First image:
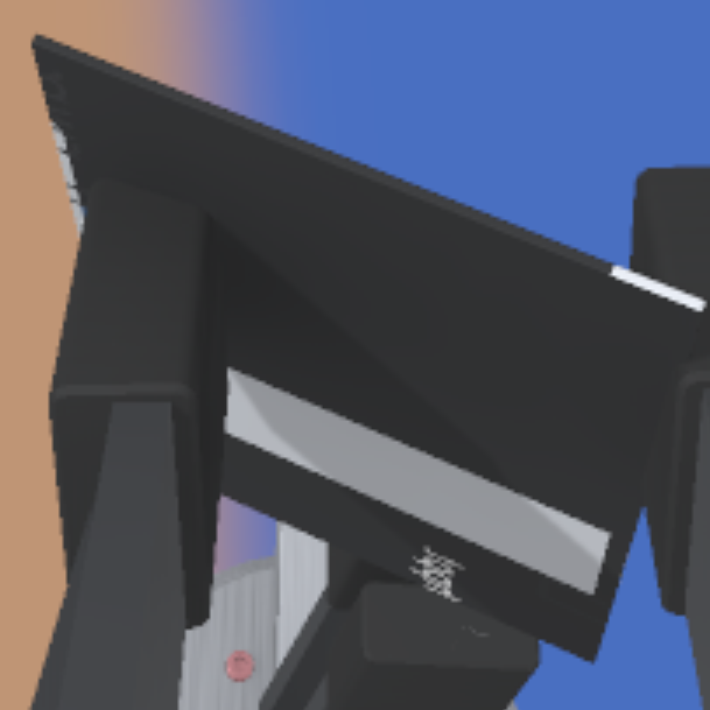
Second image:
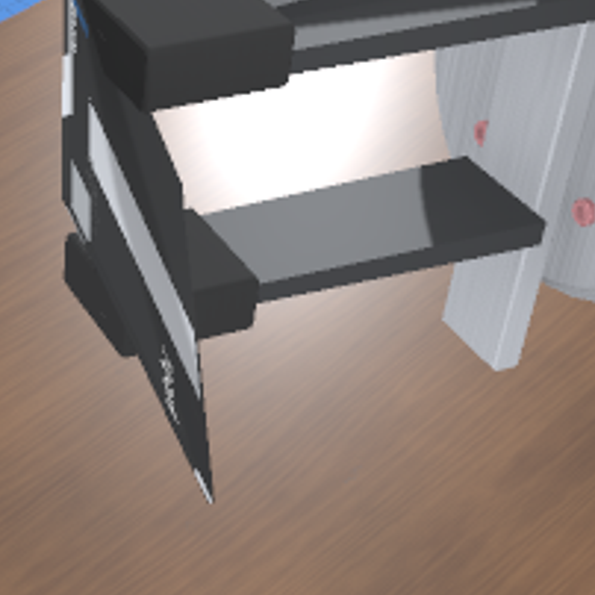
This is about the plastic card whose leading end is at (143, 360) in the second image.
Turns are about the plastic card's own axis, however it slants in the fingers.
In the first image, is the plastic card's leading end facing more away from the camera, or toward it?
Away
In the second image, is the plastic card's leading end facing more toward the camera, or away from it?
Toward
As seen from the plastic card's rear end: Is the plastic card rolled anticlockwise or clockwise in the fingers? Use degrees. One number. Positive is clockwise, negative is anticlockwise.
25
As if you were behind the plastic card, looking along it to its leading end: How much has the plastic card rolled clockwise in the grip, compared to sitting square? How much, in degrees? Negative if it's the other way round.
25
